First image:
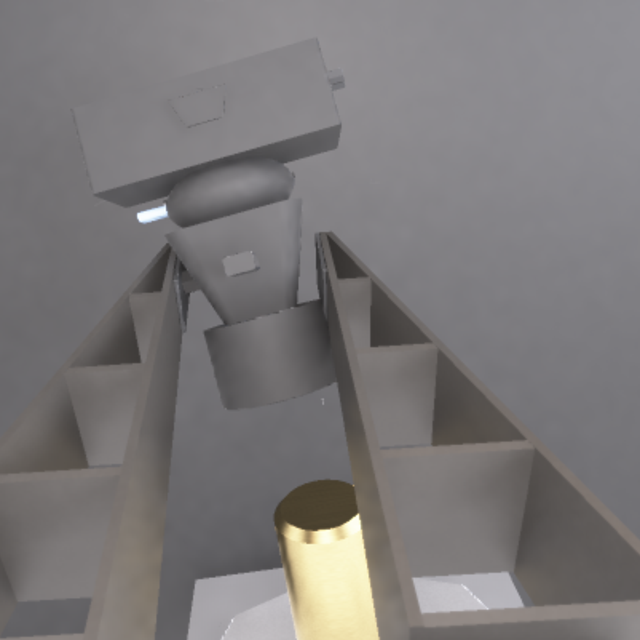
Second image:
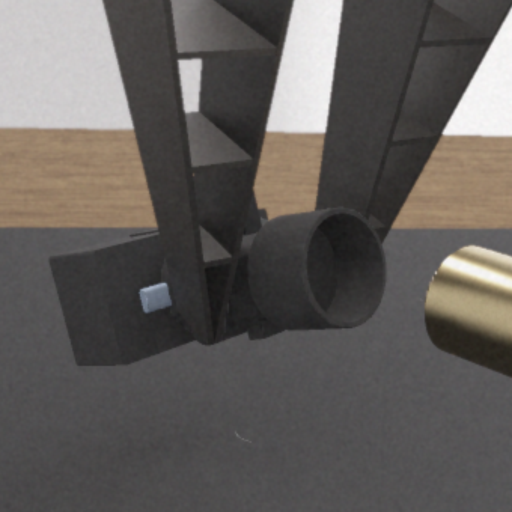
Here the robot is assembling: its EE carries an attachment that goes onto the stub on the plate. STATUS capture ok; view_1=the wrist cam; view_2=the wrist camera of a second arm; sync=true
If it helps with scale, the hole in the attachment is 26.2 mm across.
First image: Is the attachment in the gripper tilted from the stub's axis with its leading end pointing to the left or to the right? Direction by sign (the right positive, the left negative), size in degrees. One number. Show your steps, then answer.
Leading end at [282, 391]
50 mm back along its center line: [228, 188]
If it were straight, that would be at [245, 184]
The difference has a component of 18.9 px to the left
At about 4.32 px/mm, that's 18.9 / 4.32 = 4.4 mm
Its tail end leans asin(4.4 / 50) = 5° that way, so its leading end points to the right
=> 5

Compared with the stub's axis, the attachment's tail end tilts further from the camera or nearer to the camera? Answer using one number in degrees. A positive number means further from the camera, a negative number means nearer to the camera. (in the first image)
17

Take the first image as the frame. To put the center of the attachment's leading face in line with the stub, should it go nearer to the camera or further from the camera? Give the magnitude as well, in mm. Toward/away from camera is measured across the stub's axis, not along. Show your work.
The first image: leading end at [282, 391], stub at [321, 503]
The second image: leading end at [346, 267], stub at [455, 297]
Let g be the gap along the axis, d the offset away from the first image's camera, and s the offset to the right in the first image
s ≈ -4.5 mm
In the first image it looks 25.6 mm out along the axis: 0.83 g + 0.56 d + 0.01 s = 25.6
In the second image it looks 1.8 mm across the axis (down is positive): 0.92 d - 0.4 s = 1.8
Solving: g = 30.9 mm, d = 0.0 mm
=> 0.0 mm
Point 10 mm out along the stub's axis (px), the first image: [315, 467]
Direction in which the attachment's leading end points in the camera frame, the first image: [0.26, 0.96, -0.08]
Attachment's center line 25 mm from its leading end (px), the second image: [274, 274]
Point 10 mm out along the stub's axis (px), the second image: [423, 286]
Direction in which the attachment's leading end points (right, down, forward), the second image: [0.80, -0.05, -0.59]
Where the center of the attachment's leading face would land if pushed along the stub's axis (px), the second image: [442, 301]
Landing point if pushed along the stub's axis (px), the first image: [303, 506]

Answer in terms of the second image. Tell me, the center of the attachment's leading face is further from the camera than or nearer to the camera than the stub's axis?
Nearer

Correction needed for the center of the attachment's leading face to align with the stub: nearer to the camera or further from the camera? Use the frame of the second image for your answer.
Further
